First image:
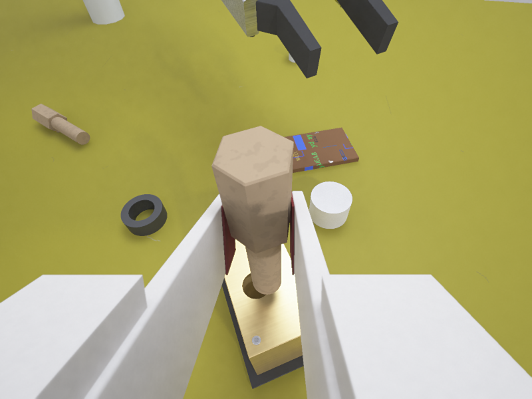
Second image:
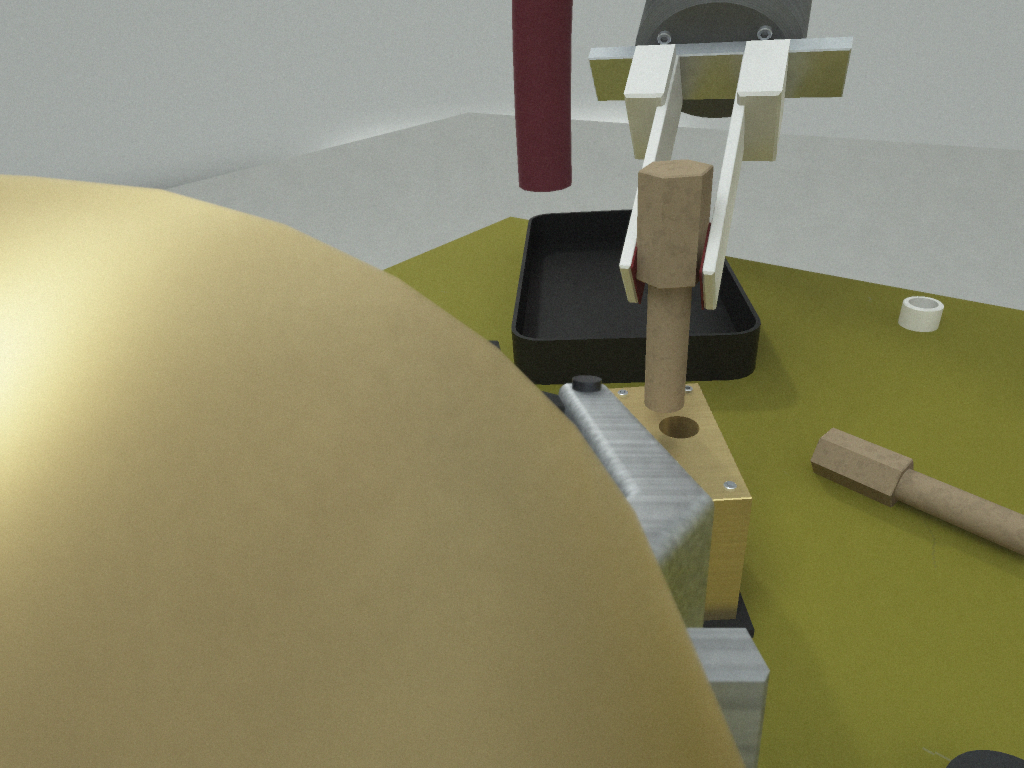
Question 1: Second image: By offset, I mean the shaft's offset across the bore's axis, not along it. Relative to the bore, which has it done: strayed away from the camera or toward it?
away
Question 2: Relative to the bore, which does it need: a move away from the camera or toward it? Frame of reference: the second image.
toward
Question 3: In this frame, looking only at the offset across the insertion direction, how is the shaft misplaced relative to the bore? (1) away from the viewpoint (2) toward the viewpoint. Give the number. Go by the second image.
1
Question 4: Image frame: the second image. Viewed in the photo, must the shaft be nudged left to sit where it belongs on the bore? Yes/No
No
